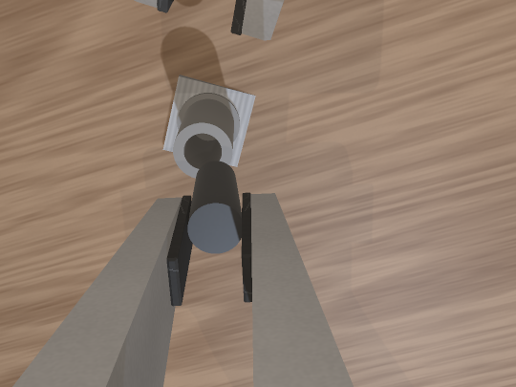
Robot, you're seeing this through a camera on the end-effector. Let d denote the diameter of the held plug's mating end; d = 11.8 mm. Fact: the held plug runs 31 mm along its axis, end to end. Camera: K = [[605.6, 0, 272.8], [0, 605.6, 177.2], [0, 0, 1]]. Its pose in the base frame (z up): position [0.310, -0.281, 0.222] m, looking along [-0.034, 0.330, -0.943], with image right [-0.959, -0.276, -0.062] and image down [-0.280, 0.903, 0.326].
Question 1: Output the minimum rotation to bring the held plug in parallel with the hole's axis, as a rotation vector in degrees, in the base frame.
[-1, 2, 0]
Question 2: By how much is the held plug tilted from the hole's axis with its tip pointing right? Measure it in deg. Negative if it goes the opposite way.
-2
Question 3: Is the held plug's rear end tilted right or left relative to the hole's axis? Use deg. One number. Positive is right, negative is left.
2
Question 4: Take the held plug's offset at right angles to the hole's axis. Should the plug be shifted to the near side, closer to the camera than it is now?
No
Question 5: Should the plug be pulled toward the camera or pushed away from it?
pushed
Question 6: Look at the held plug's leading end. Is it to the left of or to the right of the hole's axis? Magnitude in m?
0.0051 m right
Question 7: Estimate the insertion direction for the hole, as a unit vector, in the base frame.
[0.11, 0.00, -0.99]
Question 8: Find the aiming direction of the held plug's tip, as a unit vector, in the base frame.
[0.15, 0.02, -0.99]
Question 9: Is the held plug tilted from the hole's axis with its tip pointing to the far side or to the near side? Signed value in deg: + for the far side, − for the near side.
1
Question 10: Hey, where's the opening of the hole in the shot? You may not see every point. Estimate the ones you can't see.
[202, 151]
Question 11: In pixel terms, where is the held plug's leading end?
[215, 179]
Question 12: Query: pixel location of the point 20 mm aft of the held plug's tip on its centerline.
[215, 208]
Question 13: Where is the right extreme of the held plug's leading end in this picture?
[235, 182]
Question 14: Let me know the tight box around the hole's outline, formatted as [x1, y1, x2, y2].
[183, 133, 221, 169]
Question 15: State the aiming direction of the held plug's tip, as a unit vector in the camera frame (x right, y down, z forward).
[-0.09, -0.35, 0.93]
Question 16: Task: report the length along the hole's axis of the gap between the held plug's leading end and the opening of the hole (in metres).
0.0288
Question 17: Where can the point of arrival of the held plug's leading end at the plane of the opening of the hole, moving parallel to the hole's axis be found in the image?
[220, 147]
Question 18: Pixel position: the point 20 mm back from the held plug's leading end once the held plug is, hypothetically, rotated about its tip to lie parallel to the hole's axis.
[212, 209]
